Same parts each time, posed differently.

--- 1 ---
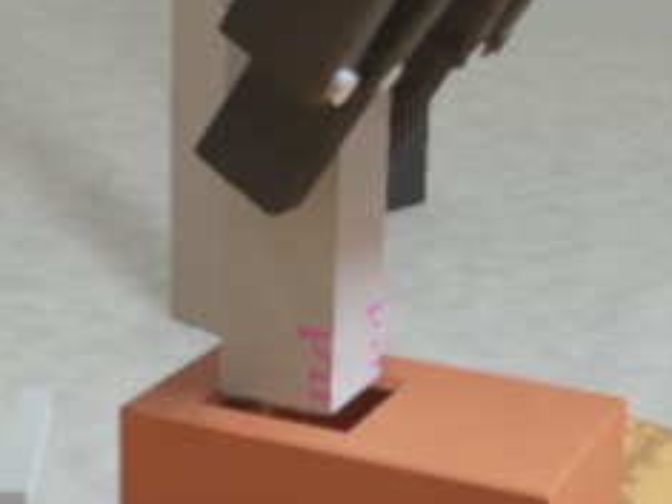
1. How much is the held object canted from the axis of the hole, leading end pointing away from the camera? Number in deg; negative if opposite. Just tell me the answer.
0

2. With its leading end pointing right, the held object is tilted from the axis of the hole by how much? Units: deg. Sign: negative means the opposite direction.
0

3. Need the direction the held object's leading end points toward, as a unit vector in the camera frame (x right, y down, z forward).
[-0.02, 0.97, 0.26]

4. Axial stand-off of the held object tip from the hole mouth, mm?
1.1 mm

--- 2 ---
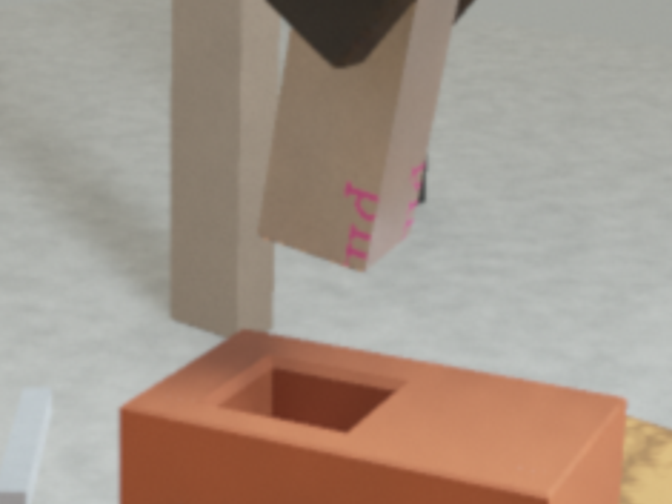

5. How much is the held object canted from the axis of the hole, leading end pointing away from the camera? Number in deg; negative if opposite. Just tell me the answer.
9

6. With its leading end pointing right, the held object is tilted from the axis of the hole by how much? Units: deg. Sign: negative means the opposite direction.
-8

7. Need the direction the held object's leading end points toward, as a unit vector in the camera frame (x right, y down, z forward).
[-0.14, 0.90, 0.41]

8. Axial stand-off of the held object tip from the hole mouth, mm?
22.1 mm

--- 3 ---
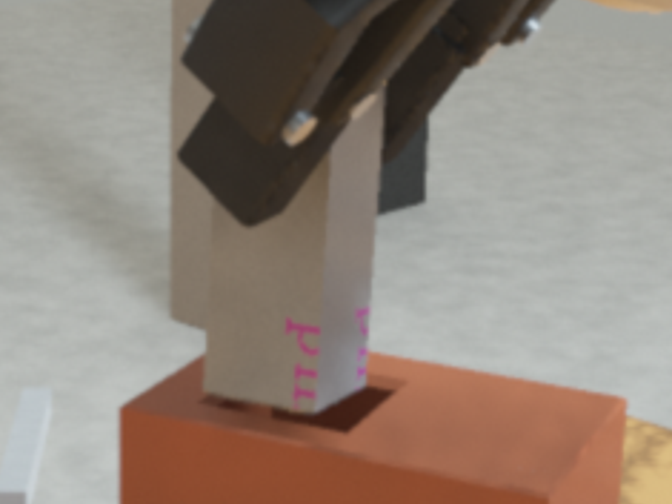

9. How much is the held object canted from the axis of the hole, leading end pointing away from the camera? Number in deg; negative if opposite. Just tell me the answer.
-6

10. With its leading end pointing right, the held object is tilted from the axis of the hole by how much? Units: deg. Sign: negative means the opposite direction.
-2

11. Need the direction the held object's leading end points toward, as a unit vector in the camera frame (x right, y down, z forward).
[-0.05, 0.99, 0.16]

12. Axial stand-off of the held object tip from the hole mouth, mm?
2.0 mm

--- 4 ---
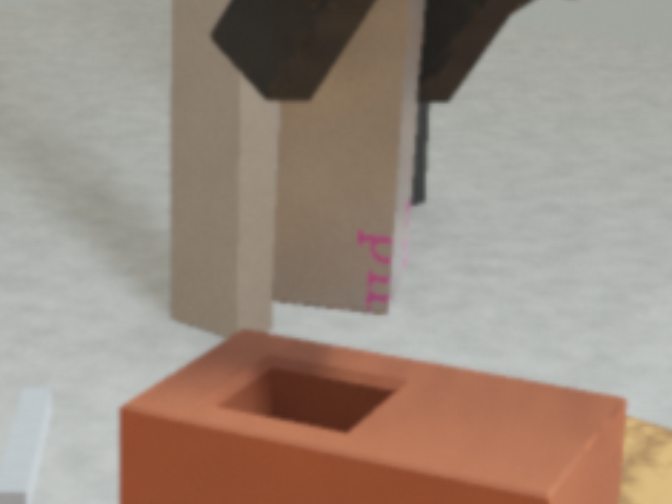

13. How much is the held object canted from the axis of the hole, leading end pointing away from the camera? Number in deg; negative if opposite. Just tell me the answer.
5

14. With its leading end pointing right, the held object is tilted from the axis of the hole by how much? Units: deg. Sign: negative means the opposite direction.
-1

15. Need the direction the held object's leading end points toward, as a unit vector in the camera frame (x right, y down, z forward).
[-0.03, 0.94, 0.35]

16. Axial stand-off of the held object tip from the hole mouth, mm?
13.2 mm

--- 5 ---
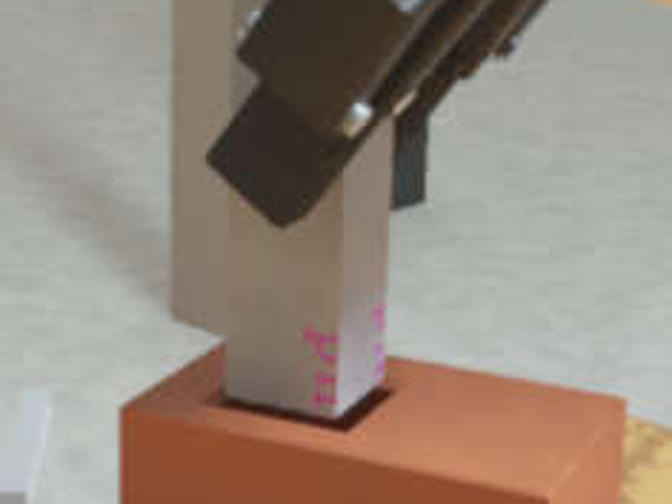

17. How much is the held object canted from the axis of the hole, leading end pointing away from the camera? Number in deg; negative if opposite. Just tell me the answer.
0

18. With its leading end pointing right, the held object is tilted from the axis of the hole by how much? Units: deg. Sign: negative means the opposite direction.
0

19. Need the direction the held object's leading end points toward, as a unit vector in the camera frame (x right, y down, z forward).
[-0.01, 0.96, 0.26]

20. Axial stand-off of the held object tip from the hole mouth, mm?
0.1 mm

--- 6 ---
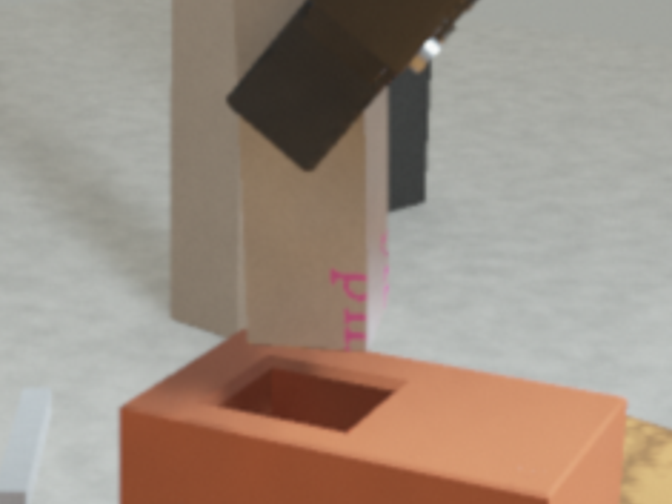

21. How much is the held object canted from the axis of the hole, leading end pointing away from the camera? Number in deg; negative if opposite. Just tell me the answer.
7

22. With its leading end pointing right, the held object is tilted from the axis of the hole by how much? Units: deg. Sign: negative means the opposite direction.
3

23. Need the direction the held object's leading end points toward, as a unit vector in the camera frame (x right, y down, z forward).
[0.04, 0.93, 0.37]

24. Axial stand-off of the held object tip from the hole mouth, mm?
10.2 mm

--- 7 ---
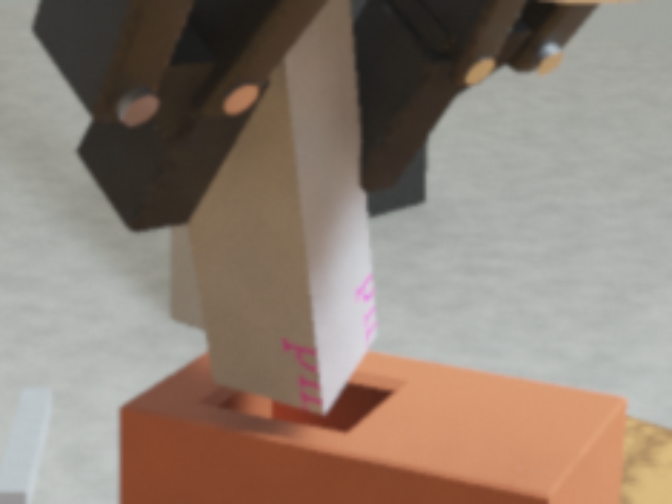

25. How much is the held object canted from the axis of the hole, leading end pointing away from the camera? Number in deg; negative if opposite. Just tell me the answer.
23

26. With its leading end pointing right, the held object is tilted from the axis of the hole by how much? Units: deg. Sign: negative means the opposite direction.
6

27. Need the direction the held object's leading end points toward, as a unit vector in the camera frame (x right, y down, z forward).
[0.11, 0.79, 0.61]

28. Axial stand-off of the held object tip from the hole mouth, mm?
7.0 mm

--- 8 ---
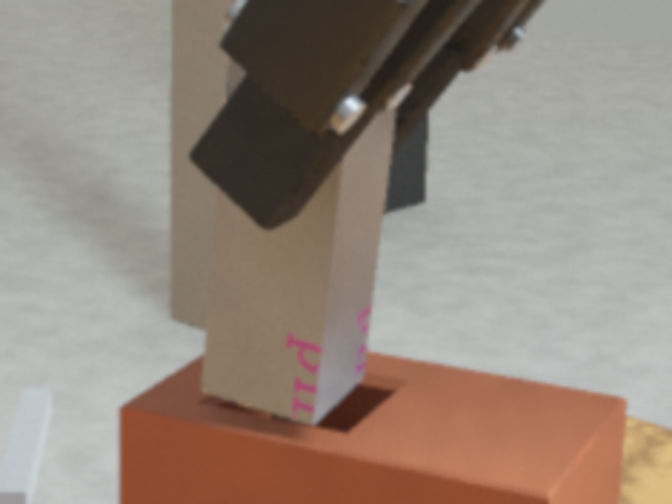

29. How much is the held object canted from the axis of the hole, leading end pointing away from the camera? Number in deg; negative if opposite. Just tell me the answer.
6

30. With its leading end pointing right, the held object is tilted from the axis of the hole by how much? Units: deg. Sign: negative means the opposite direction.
-4

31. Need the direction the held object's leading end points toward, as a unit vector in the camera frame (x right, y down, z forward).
[-0.08, 0.93, 0.36]

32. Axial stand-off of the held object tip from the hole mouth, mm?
3.2 mm
